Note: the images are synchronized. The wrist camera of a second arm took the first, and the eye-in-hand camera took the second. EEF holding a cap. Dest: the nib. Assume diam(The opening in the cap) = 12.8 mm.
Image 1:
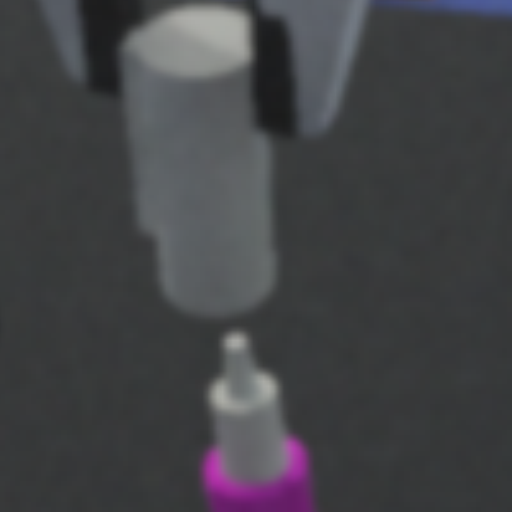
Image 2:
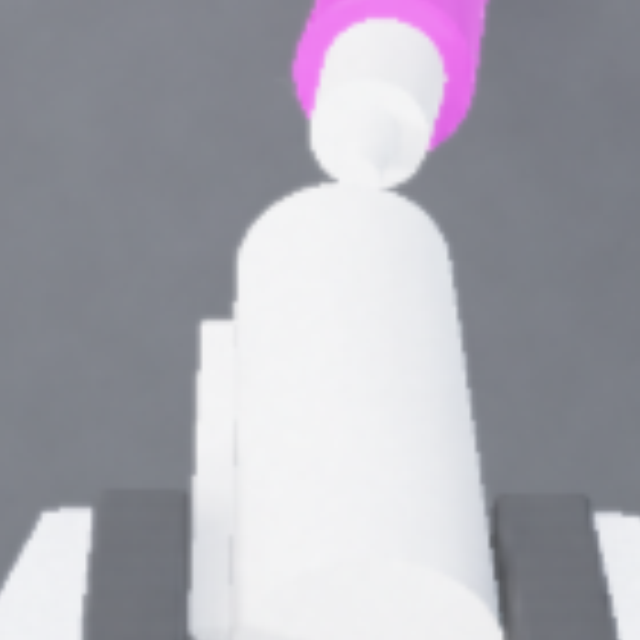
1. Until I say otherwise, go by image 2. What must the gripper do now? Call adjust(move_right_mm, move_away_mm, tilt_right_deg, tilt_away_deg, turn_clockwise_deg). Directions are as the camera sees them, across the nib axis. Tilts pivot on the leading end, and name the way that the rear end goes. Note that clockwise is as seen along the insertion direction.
adjust(-0.8, -2.5, -10, -6, 0)
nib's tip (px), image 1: [235, 341]
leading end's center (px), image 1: [218, 279]
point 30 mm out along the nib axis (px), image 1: [209, 169]
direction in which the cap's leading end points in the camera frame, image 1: [-0.02, 0.79, 0.61]
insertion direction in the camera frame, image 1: [0.07, 0.89, 0.46]
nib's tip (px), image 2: [357, 177]
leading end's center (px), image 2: [343, 273]
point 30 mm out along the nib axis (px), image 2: [314, 343]
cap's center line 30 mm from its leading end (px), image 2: [359, 531]
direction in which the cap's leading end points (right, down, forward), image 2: [-0.01, -0.45, 0.89]
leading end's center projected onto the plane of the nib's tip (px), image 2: [360, 206]
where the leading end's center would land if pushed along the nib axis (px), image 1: [229, 351]
